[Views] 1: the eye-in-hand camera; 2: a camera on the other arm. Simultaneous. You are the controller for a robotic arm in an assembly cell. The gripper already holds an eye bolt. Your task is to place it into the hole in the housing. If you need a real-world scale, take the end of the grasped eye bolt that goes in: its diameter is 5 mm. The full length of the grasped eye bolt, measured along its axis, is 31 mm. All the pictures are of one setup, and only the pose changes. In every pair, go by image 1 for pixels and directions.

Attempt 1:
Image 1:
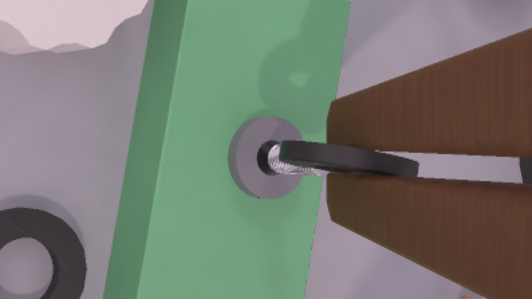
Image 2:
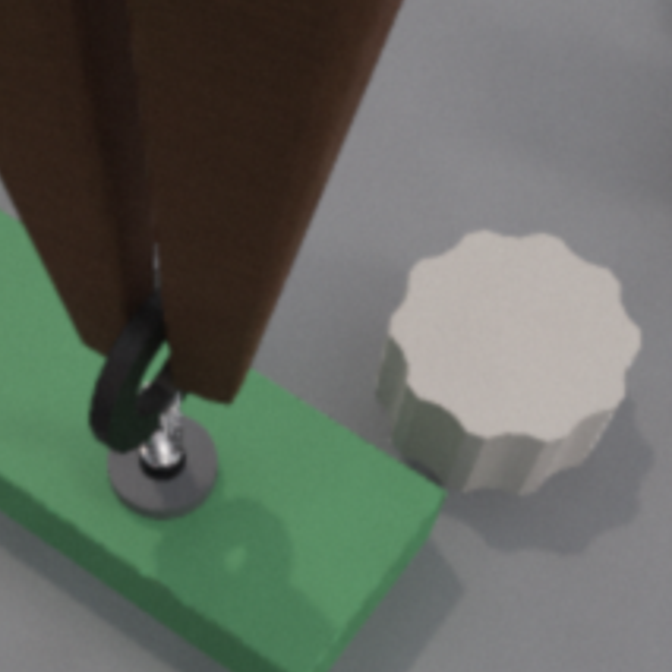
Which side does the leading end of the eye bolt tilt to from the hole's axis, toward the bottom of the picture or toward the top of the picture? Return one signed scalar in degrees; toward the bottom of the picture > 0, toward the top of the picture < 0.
0
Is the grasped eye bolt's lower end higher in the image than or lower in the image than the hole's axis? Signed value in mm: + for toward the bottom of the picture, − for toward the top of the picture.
0
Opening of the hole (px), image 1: [272, 157]

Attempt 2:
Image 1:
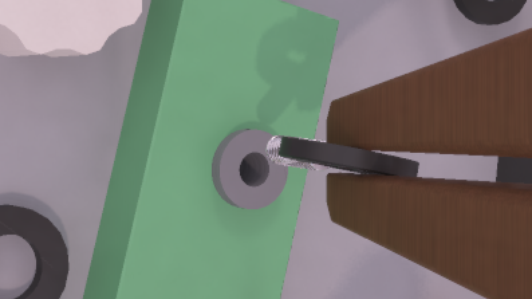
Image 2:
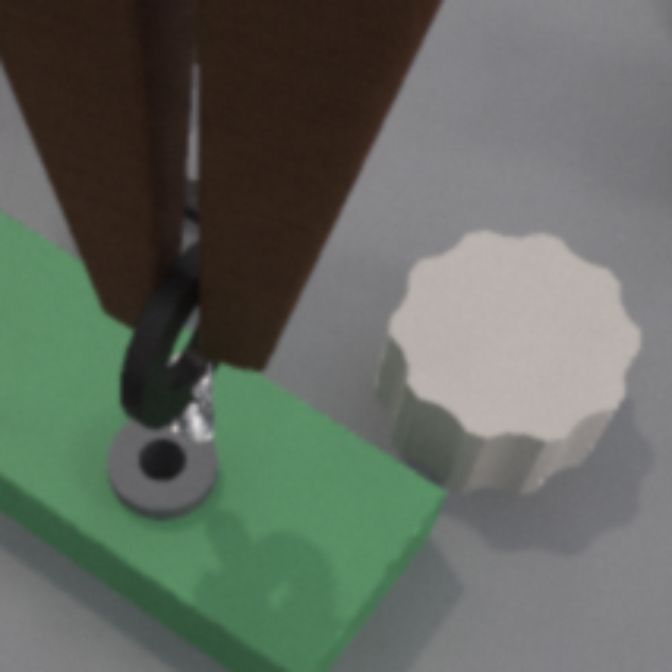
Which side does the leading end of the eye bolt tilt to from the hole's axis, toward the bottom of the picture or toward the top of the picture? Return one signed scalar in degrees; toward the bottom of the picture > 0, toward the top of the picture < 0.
-2
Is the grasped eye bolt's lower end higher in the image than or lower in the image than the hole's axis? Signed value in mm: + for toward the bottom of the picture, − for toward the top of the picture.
-4
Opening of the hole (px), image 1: [254, 169]

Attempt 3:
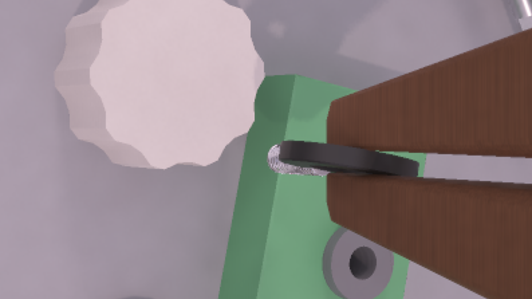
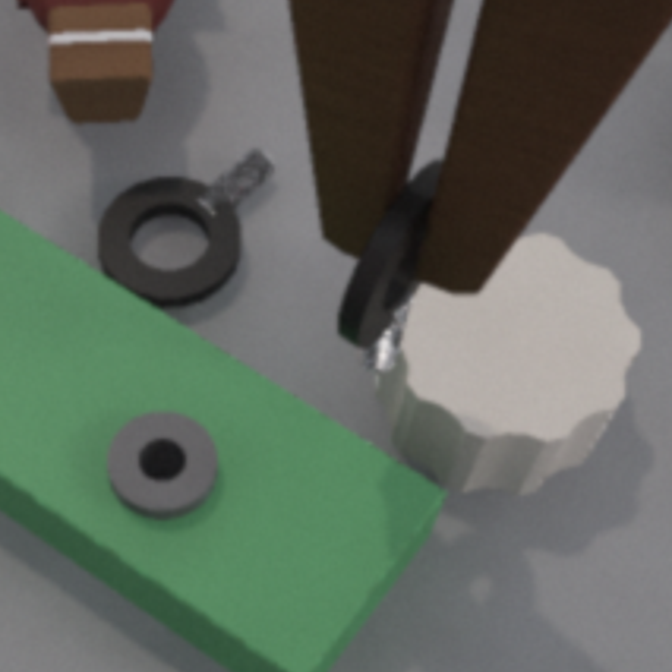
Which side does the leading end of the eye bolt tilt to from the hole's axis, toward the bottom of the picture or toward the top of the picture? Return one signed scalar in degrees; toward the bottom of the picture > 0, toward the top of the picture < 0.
0
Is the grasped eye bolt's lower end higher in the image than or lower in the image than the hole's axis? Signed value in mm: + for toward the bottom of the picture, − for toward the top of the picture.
-16
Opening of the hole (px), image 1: [363, 263]

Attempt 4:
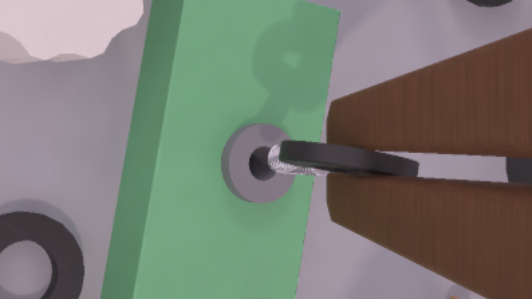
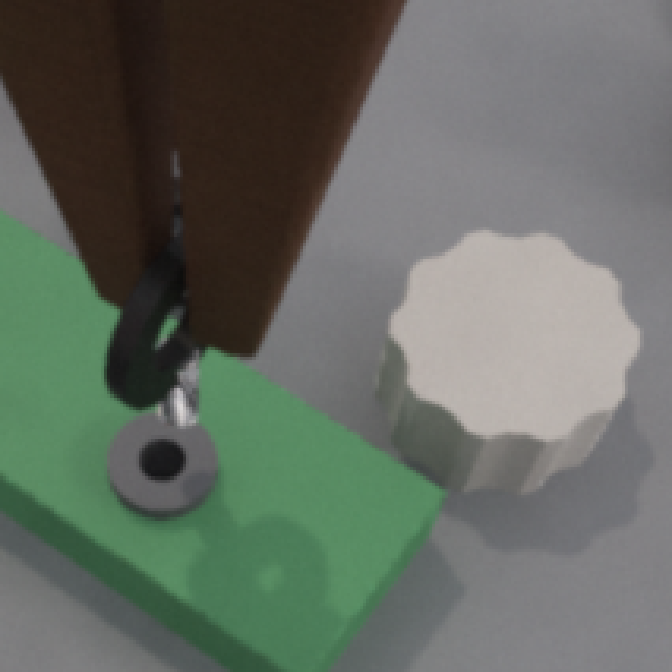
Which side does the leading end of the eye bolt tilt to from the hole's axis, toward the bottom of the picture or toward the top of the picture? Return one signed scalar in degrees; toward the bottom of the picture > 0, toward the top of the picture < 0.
0
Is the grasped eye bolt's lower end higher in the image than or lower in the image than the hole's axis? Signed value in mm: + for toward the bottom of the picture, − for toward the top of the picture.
-1
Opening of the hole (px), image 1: [263, 163]
